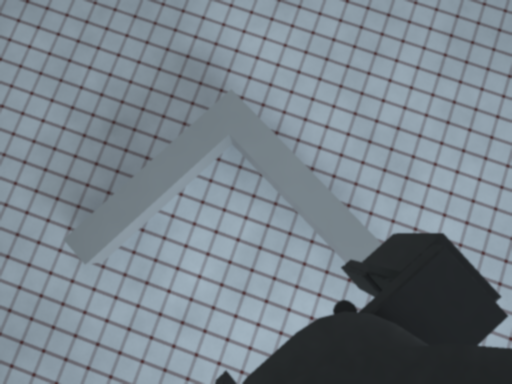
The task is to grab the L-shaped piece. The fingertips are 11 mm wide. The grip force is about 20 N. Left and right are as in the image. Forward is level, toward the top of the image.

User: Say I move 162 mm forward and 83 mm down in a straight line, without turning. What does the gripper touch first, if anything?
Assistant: Nothing
